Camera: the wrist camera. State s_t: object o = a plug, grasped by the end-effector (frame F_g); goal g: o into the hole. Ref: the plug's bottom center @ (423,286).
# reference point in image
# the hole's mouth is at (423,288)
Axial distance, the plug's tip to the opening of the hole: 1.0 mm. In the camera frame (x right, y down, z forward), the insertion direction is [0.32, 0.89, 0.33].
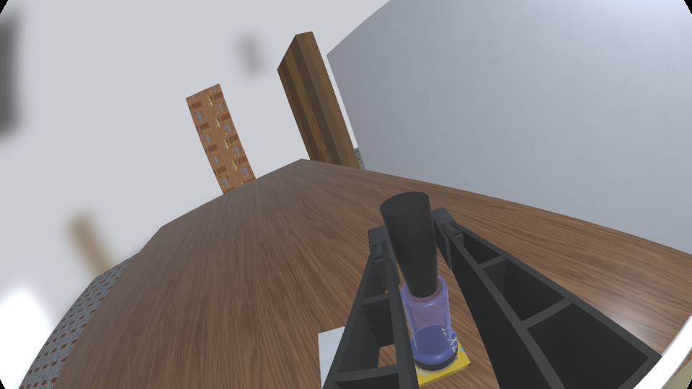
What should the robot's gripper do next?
It's lined up and straight, so guide it straight in.
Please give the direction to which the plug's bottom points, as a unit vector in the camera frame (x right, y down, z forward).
[0.32, 0.89, 0.33]
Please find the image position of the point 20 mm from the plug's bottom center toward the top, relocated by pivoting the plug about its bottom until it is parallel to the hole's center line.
(416,253)
